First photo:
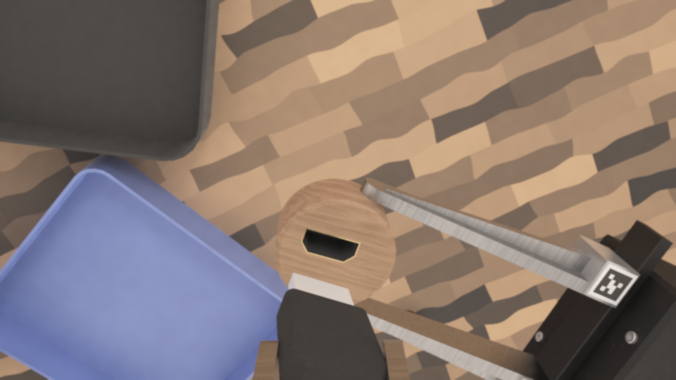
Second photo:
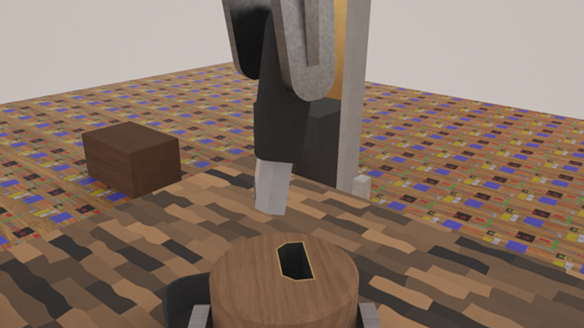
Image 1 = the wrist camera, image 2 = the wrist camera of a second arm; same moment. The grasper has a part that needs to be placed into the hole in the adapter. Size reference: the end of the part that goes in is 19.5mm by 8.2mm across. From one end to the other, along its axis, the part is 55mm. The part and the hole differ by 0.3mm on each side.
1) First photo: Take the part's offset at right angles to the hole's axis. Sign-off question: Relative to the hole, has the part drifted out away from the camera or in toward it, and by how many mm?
Out away from the camera, 5.7 mm

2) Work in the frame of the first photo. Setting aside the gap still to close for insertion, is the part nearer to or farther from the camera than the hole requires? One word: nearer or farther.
farther

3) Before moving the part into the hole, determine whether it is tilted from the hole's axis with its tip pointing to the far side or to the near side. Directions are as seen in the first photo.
Far side

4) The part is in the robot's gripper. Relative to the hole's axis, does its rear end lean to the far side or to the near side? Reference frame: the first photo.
Near side

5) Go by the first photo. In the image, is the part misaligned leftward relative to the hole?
Yes

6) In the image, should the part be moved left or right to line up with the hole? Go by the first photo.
Right

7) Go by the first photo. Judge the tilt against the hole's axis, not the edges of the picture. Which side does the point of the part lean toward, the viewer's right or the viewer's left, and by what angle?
The viewer's left, 5°

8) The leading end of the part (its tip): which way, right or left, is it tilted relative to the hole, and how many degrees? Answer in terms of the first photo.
Left, 5°
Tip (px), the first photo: (316, 291)
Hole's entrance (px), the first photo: (329, 246)
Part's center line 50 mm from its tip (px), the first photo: (335, 377)
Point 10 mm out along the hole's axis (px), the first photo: (330, 259)
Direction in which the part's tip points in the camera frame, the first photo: [-0.13, -0.24, 0.96]
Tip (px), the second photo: (267, 198)
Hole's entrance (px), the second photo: (293, 260)
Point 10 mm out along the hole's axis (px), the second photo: (293, 232)
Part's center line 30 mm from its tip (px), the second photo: (281, 101)
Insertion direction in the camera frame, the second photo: [0.00, 0.92, 0.39]
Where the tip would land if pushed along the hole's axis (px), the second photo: (269, 257)
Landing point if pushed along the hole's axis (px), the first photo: (315, 261)

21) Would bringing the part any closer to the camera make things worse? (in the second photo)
No

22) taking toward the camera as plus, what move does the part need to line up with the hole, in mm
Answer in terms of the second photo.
+2.1 mm
